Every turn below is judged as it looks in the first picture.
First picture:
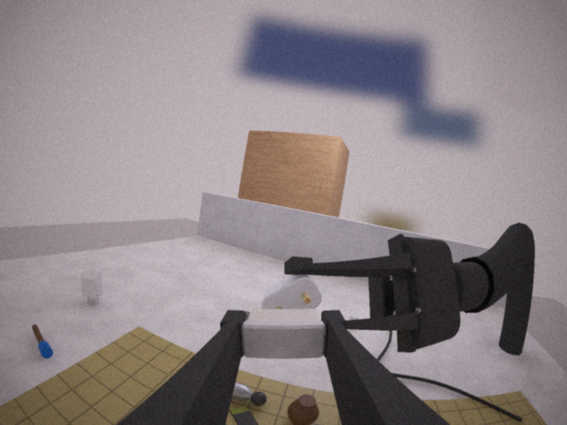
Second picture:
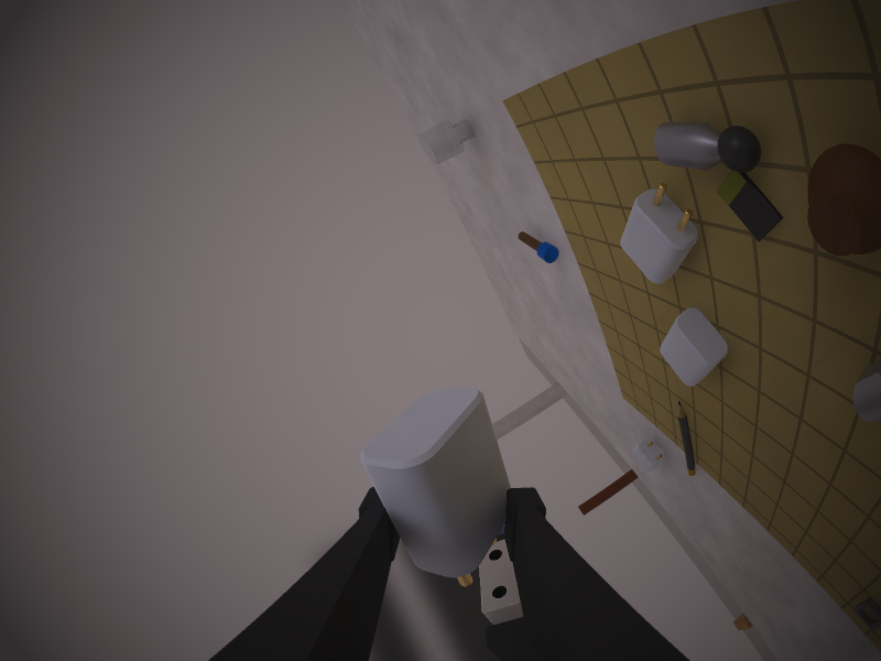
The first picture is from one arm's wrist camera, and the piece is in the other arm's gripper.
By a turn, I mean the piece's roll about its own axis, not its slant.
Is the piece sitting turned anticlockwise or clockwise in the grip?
anticlockwise
